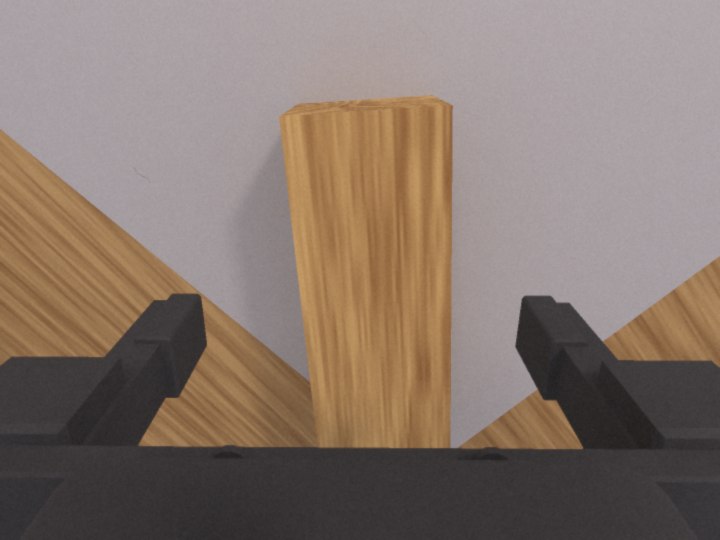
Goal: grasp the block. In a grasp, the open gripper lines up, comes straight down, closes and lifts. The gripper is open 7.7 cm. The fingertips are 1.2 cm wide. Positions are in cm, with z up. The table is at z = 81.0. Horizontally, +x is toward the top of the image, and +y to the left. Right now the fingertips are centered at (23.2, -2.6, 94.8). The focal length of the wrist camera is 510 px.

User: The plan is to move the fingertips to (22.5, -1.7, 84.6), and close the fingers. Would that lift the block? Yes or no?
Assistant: No

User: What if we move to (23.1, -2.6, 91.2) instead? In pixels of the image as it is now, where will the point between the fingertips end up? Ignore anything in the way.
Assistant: (361, 268)

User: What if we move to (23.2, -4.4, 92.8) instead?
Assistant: (424, 288)

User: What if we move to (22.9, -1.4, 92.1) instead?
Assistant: (318, 285)

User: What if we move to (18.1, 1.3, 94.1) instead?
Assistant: (227, 460)

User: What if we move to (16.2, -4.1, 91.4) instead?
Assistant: (401, 449)

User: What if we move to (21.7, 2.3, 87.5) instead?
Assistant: (236, 265)

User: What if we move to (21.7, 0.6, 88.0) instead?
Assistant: (276, 272)

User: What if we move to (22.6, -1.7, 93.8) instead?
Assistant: (327, 322)
